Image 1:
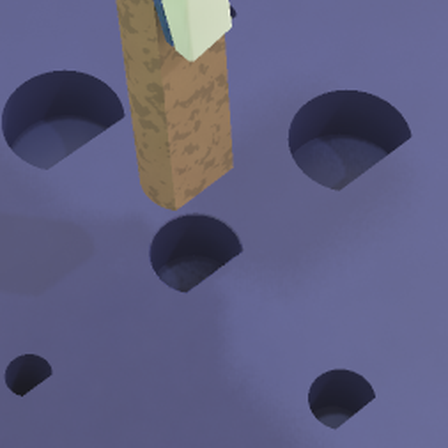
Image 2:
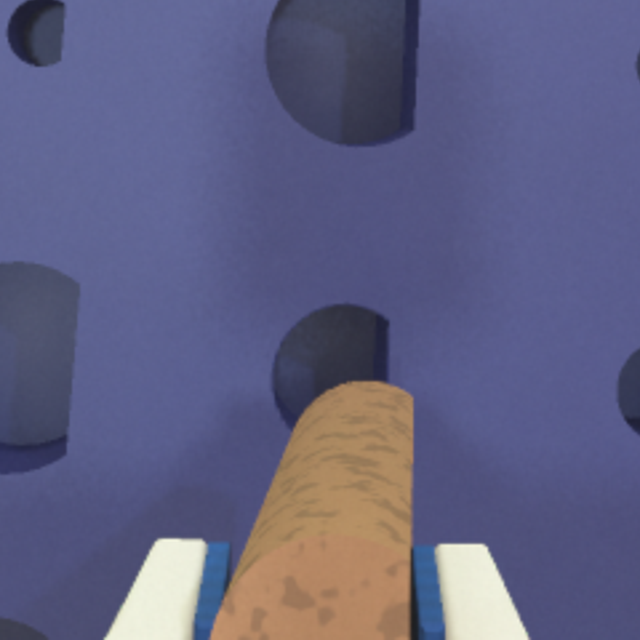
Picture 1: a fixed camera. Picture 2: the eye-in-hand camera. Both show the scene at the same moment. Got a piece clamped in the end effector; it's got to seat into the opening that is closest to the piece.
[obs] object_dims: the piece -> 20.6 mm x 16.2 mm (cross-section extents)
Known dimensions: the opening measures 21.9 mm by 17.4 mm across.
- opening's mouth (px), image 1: [195, 253]
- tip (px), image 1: [186, 174]
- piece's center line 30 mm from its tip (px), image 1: [177, 80]
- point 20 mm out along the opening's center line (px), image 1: [198, 207]
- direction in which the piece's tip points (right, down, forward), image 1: [0.08, 0.59, 0.80]
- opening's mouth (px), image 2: [344, 379]
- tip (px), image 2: [366, 465]
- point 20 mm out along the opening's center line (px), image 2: [355, 405]
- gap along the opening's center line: 37.6 mm
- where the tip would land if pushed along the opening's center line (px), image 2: [343, 406]
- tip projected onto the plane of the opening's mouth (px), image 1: [183, 262]
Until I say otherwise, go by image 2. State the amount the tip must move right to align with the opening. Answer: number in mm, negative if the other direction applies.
0.2
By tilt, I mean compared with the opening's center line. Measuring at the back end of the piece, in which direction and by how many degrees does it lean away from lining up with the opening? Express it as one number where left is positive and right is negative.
+8°
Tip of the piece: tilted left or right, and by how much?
Right by 8°
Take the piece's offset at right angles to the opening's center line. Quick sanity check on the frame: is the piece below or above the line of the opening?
Below
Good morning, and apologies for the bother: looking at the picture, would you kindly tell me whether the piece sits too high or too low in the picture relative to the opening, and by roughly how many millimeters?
Too low, by 3.9 mm
